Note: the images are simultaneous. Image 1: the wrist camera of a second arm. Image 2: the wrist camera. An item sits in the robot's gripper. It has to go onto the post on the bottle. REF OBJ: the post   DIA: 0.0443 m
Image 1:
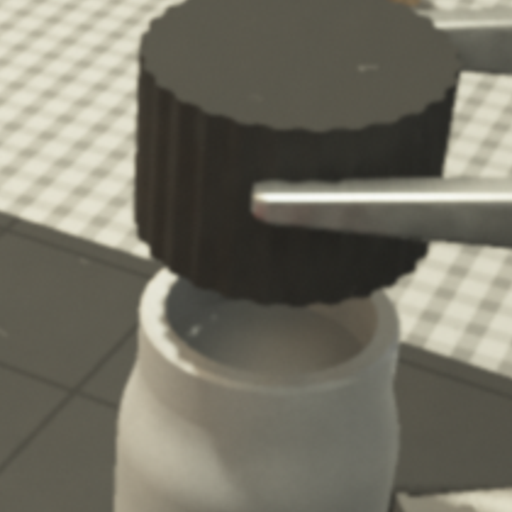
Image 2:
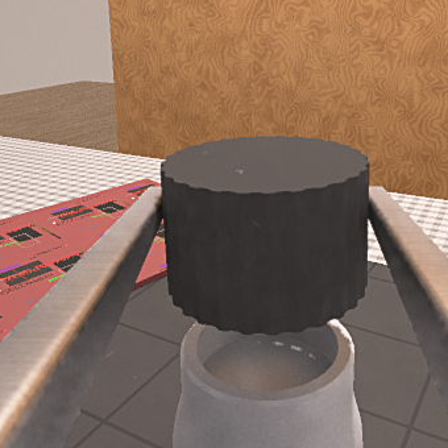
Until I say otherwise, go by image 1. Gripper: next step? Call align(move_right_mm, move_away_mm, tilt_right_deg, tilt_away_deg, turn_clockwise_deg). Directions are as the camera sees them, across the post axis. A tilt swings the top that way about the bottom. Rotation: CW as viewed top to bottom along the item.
align(-0.1, -0.2, 0, 1, 0)
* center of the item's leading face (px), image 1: (281, 219)
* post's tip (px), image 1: (270, 310)
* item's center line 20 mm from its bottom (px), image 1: (292, 112)
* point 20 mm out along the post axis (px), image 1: (281, 210)
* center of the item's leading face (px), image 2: (267, 277)
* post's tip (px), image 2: (267, 341)
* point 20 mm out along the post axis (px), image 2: (266, 270)
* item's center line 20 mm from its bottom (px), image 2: (265, 201)
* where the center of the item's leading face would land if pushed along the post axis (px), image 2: (267, 342)
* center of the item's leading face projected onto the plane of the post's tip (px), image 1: (271, 310)
